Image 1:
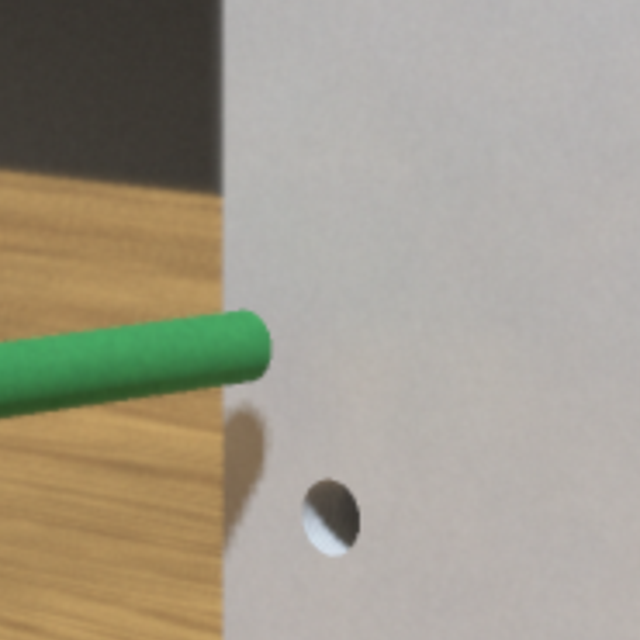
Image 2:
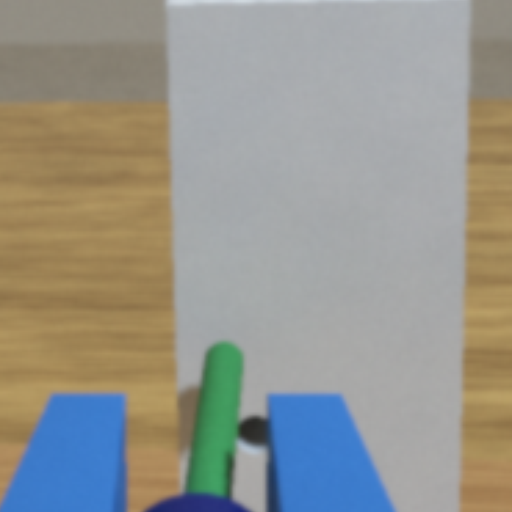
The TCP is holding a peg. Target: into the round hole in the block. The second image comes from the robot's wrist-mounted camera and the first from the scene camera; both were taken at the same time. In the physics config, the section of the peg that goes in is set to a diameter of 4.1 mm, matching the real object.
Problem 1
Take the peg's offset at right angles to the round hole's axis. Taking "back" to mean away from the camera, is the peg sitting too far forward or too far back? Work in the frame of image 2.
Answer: too far forward
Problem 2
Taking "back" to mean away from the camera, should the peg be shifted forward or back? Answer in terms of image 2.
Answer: back
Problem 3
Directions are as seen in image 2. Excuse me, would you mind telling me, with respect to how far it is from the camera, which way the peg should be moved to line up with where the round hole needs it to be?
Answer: Farther from the camera
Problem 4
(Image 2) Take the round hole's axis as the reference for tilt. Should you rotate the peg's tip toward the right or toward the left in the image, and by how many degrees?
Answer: Toward the left, 3°
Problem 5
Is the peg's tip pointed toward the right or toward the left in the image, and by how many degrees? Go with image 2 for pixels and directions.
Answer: Toward the right, 3°
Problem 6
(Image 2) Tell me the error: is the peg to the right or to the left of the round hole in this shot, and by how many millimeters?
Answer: To the left, 2.7 millimeters
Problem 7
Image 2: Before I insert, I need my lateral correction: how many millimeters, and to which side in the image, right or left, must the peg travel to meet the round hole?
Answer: 2.7 mm, right
